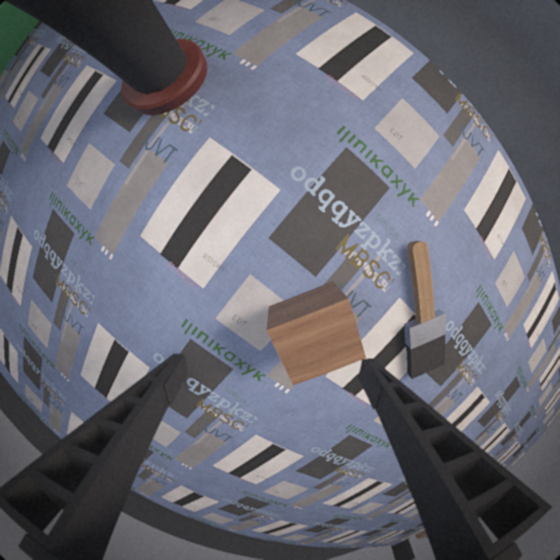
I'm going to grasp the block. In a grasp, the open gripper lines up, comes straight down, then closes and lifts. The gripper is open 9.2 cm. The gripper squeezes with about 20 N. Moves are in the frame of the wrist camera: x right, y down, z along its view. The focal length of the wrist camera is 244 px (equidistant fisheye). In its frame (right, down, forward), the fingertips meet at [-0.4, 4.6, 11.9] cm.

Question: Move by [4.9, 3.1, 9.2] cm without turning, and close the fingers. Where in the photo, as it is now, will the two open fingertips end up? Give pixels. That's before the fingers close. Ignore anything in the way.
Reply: [279, 364] and [375, 361]

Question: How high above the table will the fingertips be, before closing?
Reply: 2.7 cm

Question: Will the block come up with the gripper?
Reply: No.

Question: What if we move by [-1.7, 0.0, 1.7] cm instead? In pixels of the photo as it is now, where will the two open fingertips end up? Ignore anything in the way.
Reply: [172, 353] and [323, 360]

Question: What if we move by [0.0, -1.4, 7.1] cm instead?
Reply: [218, 318] and [332, 321]
